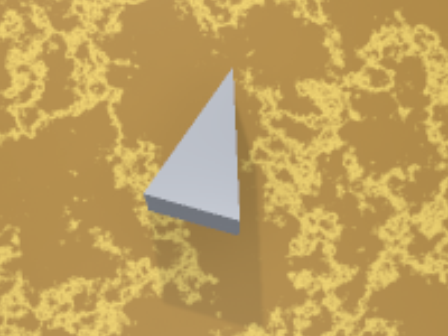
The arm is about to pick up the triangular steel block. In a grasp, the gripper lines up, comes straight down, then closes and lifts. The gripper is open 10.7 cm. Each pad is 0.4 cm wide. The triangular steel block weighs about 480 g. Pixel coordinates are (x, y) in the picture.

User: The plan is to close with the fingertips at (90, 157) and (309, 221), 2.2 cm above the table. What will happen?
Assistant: It's held firmly, and lifts cleanly.
